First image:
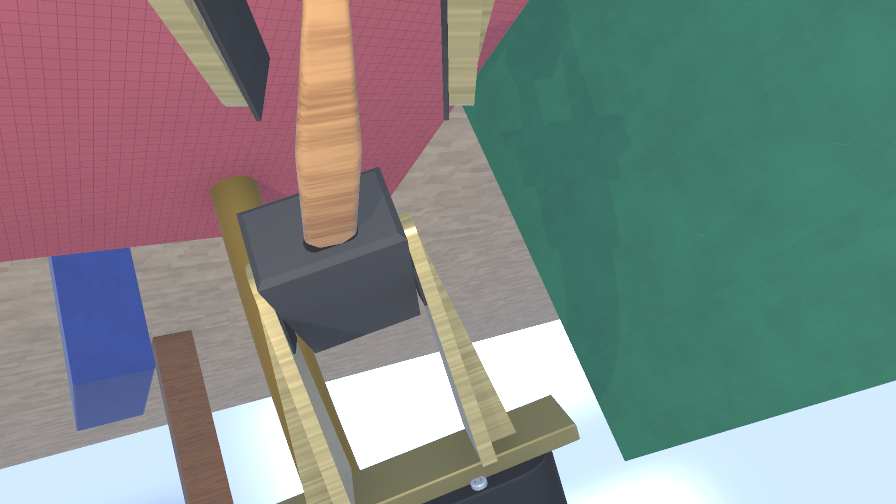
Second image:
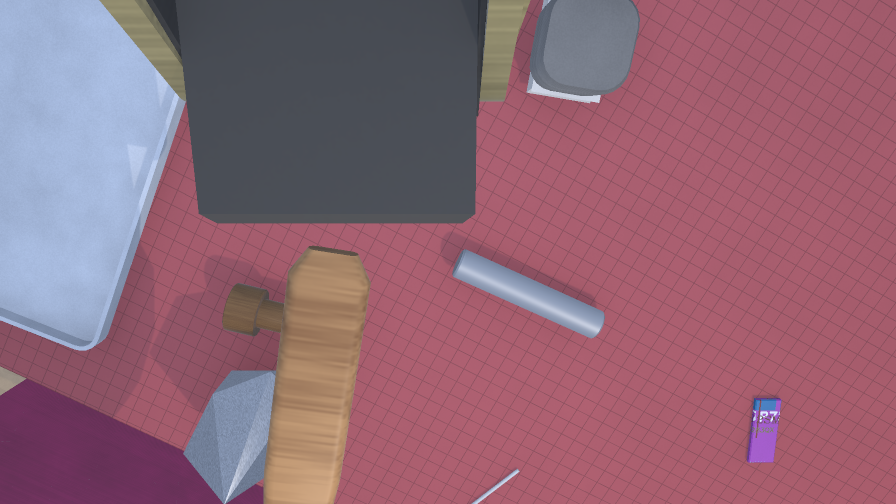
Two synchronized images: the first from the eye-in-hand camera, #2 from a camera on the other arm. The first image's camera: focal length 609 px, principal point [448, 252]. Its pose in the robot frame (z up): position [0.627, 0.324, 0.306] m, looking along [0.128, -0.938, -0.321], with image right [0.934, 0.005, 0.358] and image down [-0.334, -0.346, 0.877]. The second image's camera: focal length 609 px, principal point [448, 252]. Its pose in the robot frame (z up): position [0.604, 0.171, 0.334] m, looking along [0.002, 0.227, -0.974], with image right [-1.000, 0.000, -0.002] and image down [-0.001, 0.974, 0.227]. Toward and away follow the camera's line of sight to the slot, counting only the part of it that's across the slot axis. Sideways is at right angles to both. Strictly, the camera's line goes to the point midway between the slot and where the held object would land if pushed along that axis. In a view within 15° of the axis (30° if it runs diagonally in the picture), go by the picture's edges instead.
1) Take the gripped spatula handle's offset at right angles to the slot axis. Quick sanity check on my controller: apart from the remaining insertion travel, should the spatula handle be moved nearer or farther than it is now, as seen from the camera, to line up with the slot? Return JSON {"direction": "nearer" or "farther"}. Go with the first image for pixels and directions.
{"direction": "farther"}
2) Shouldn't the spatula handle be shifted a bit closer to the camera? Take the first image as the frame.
No
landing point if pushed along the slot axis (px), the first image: [334, 248]
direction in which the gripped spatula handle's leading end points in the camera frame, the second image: [0.18, -0.95, -0.24]
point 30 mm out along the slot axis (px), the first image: [302, 175]
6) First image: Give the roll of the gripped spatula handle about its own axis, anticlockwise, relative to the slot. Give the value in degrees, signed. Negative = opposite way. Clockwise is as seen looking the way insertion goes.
-3
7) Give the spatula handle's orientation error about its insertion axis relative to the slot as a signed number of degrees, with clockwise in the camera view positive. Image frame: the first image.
3°
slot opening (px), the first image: [330, 236]
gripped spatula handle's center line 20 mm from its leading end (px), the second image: [316, 375]
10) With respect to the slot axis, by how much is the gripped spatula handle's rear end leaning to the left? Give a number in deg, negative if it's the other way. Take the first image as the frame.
-10
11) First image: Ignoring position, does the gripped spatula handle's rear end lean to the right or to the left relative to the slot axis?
right
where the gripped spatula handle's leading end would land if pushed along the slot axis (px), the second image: [331, 220]
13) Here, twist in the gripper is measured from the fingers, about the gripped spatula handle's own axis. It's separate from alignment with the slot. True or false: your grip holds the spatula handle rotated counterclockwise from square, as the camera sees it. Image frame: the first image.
True
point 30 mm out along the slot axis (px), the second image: [344, 398]
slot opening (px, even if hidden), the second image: [335, 215]
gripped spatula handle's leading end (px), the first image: [330, 240]
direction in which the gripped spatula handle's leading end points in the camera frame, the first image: [-0.16, 0.42, 0.89]
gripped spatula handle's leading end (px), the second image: [333, 250]
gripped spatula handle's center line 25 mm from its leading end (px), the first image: [329, 185]
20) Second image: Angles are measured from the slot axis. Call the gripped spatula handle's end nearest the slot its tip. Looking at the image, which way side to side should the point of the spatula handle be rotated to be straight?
Left
